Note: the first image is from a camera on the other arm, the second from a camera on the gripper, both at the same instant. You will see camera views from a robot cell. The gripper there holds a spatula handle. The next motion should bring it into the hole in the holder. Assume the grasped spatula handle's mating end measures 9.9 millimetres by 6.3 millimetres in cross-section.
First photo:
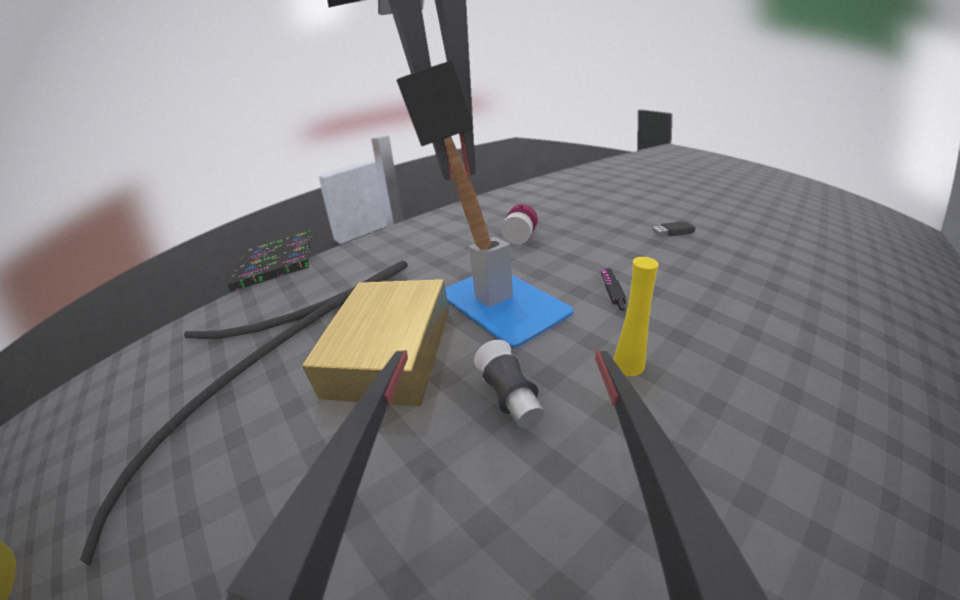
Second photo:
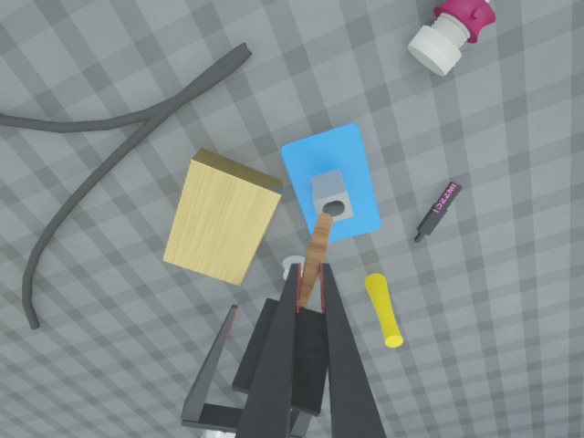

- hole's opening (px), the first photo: [489, 245]
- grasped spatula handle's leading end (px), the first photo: [484, 247]
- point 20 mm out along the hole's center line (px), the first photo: [486, 215]
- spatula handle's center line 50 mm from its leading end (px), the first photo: [460, 176]
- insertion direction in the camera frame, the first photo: [0.09, 0.84, 0.53]
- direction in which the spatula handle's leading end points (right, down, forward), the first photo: [0.28, 0.73, 0.62]
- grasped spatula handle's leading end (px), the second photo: [326, 215]
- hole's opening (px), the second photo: [333, 209]
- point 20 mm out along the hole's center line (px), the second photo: [337, 225]
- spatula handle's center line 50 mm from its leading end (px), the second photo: [311, 270]
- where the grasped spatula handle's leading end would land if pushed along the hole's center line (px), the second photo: [325, 215]
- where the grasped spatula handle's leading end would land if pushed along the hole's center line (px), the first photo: [485, 249]
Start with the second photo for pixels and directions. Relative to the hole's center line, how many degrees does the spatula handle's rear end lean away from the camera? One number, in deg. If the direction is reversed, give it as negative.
+1
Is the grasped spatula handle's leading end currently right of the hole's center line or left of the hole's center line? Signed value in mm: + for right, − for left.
-5.3
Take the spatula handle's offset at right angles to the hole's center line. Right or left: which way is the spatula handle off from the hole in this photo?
It's off to the left.
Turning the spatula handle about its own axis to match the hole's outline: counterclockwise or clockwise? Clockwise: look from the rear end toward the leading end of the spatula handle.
counterclockwise
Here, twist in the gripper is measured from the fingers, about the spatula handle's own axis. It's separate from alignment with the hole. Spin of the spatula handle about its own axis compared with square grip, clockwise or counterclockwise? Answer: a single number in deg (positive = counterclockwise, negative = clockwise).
-9
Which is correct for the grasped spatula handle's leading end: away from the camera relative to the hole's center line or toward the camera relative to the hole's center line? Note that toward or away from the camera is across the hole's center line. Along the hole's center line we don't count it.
away
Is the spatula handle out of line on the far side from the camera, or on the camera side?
On the far side from the camera, 3.4 mm.
